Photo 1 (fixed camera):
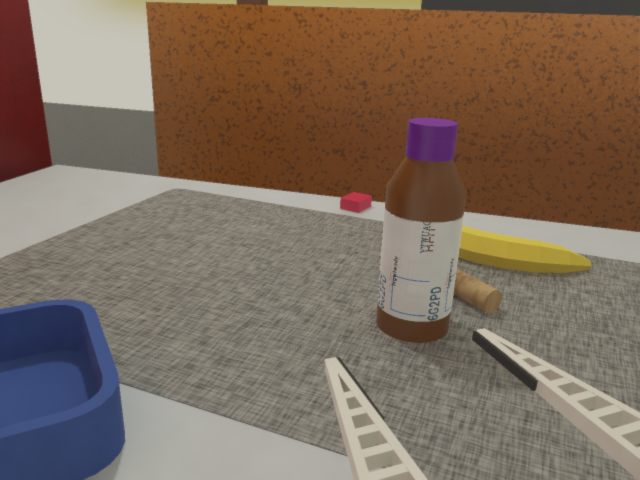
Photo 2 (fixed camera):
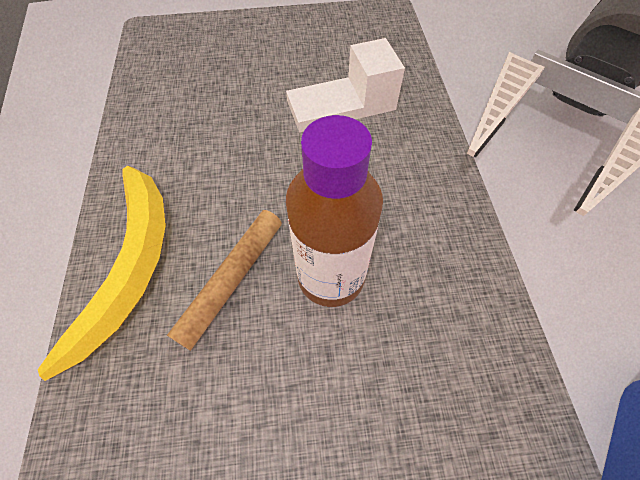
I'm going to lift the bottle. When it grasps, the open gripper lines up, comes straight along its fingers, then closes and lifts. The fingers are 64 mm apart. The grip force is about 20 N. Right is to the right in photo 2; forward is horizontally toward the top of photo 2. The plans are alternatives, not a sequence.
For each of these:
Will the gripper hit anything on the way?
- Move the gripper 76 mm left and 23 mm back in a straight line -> No
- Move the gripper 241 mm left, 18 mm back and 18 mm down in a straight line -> Yes
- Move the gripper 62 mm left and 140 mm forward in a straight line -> No
